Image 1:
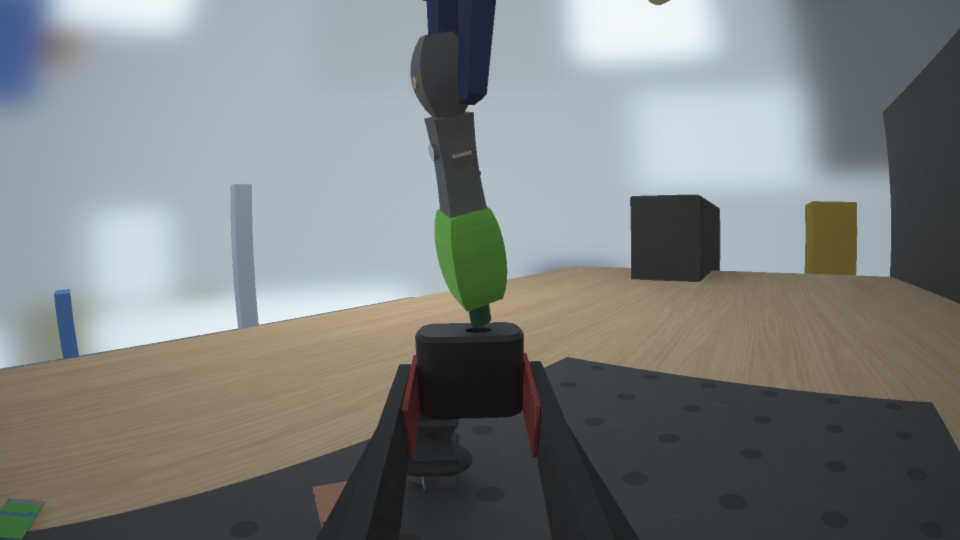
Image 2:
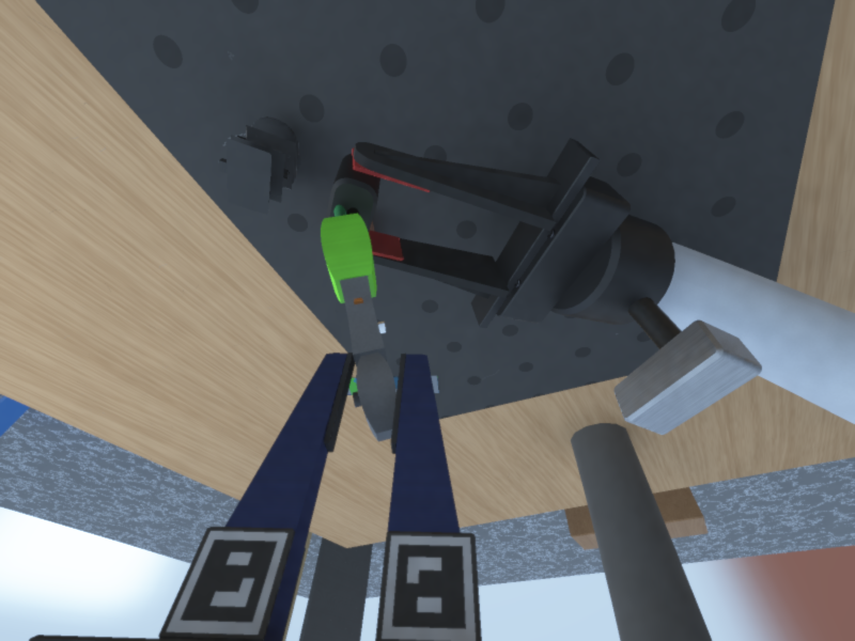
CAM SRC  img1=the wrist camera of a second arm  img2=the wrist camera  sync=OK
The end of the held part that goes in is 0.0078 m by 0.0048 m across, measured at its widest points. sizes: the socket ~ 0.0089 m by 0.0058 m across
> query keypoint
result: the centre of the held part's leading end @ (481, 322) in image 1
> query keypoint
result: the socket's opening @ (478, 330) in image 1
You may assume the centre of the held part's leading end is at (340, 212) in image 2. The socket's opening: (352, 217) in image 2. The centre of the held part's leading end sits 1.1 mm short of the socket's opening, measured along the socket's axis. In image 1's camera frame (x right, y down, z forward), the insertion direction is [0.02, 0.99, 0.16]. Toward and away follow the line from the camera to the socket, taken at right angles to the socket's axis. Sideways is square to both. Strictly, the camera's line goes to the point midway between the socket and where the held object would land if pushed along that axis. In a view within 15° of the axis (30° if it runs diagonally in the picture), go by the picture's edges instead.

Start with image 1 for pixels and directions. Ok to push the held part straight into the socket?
Not yet. Tilt the held part's back end 7° right and 17° farther from the camera, pivoting on its tip. Twist it 21° clockwise, as seen from its back end. Move the held part 1 mm left and 5 mm closer to the camera. Then push it straight in.
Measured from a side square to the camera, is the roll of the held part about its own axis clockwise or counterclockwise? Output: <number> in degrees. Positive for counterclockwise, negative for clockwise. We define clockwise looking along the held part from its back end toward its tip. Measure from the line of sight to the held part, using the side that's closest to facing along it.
19
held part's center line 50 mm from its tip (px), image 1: (459, 184)
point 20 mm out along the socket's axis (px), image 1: (477, 272)
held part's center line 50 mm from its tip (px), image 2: (359, 306)
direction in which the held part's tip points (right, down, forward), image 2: [-0.27, -0.81, 0.52]
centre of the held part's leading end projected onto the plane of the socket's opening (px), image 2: (340, 210)
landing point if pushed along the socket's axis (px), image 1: (481, 325)
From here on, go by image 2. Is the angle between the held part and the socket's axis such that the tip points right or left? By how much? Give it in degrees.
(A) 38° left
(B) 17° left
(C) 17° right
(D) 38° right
B
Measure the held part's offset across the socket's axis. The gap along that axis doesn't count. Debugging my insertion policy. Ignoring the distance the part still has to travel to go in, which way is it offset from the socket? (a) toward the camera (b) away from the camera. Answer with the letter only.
a
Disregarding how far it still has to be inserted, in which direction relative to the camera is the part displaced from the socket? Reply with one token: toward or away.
toward
